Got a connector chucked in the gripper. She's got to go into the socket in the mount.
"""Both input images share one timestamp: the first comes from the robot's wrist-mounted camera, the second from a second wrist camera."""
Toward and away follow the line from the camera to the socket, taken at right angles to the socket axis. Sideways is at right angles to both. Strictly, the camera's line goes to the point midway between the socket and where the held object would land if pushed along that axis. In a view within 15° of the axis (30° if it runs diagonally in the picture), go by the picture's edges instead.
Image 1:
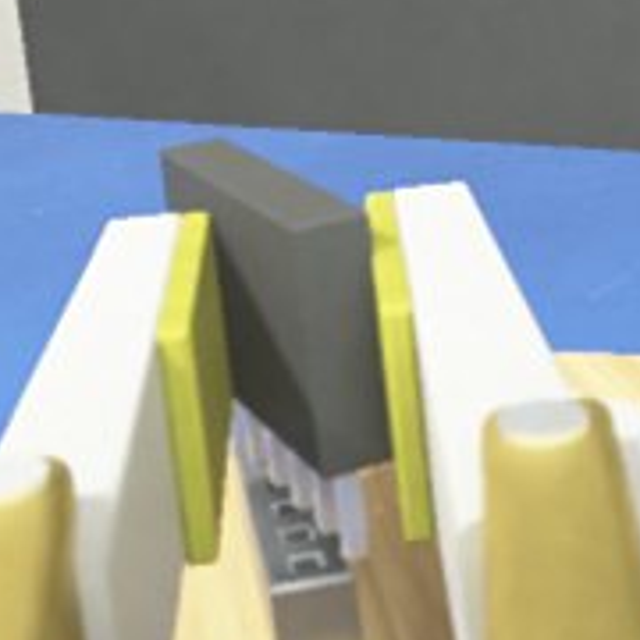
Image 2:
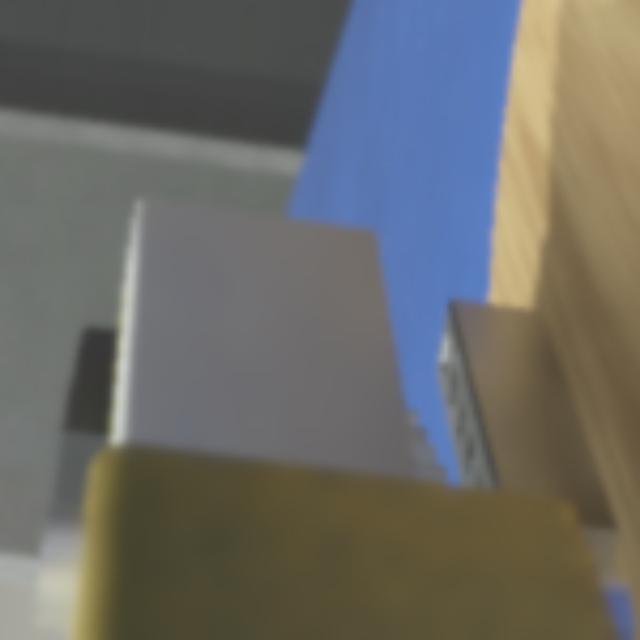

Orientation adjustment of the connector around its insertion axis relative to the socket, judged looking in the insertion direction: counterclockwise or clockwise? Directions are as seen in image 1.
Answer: clockwise
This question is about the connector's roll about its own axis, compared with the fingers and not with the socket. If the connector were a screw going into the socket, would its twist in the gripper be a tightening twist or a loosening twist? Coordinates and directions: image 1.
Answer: It would be a loosening twist of 22 degrees.
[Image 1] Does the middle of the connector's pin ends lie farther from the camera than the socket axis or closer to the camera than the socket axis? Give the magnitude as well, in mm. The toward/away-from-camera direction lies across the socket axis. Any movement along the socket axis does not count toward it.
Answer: closer, 5.5 mm
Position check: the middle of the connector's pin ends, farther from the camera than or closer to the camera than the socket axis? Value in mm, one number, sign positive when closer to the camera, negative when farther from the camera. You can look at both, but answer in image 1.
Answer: +5.5
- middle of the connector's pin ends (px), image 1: [293, 493]
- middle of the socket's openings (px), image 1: [285, 493]
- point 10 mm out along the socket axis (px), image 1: [271, 382]
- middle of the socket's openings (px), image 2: [464, 436]
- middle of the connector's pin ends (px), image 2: [440, 468]
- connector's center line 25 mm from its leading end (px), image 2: [92, 419]
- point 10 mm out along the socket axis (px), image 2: [331, 417]
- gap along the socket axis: 2.5 mm
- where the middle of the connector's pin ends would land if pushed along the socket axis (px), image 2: [474, 473]
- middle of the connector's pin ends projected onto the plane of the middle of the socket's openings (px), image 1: [296, 521]
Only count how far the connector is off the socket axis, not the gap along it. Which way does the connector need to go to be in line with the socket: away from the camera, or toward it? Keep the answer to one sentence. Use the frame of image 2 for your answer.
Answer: It needs to go away from the camera.
